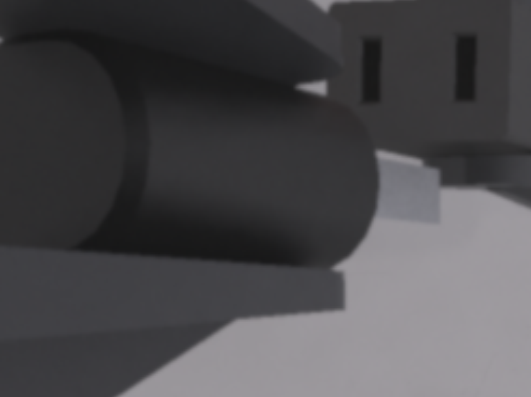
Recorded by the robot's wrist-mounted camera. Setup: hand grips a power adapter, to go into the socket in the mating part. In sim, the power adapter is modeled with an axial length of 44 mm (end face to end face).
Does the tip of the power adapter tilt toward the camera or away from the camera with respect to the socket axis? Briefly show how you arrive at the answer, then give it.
If it were straight, the power adapter would be seen about 33° from end-on
It's seen about 38° from end-on
Its tail end leans 38 - 33 = 5° away from the camera, so its tip points toward the camera
=> Toward
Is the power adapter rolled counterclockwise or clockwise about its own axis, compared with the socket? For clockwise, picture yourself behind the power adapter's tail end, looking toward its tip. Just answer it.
Counterclockwise
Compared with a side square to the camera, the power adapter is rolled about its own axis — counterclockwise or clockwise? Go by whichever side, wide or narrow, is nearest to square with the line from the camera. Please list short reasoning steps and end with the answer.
Across its tip, its midline runs from (390, 173) to (391, 226)
Square to the camera, that would run from (394, 173) to (388, 225)
So it's rolled about 9° counterclockwise
=> Counterclockwise
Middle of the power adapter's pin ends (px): (391, 199)
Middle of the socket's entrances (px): (415, 68)
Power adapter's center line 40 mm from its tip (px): (78, 156)
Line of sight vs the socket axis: 34 deg
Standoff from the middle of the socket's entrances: 1.0 mm
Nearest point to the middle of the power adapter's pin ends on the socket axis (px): (410, 67)
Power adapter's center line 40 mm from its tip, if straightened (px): (107, 157)
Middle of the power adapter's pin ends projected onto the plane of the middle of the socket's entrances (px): (396, 200)
